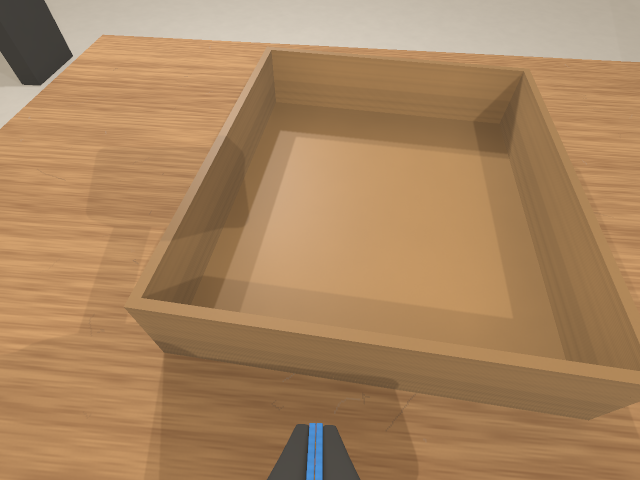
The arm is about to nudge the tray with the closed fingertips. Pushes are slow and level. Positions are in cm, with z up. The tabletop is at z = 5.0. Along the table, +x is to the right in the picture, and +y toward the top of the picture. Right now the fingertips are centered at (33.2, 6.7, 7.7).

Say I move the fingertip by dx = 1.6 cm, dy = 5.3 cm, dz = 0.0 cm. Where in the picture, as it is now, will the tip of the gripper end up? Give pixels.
(359, 287)

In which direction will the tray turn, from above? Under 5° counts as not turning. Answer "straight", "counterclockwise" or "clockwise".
straight

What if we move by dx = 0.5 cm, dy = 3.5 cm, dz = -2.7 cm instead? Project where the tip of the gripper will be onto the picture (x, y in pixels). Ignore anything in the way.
(327, 358)

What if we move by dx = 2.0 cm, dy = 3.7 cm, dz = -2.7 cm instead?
(364, 356)
